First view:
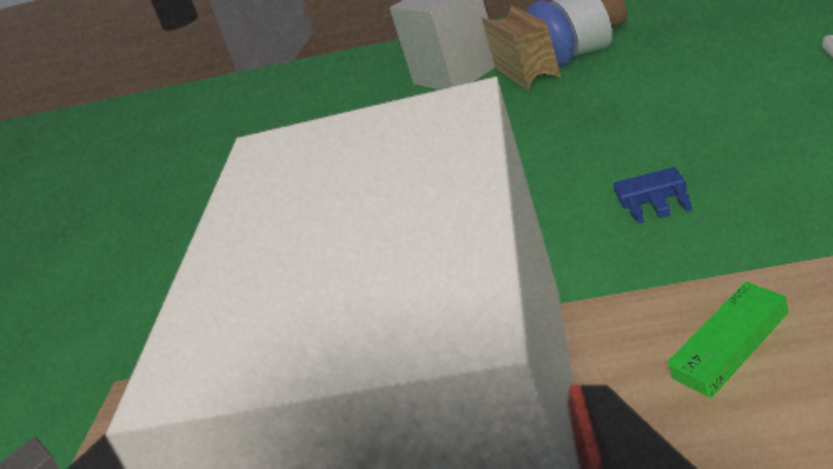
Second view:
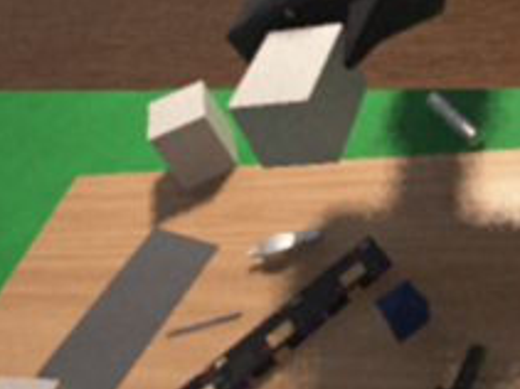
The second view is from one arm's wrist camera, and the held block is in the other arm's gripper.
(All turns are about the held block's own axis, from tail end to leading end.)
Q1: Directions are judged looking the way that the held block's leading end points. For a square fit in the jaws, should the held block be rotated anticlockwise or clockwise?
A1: Clockwise

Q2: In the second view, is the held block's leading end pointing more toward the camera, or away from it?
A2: Toward

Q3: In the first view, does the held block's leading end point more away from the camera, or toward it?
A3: Away

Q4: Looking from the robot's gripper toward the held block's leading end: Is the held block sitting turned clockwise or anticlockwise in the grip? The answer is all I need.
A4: Anticlockwise
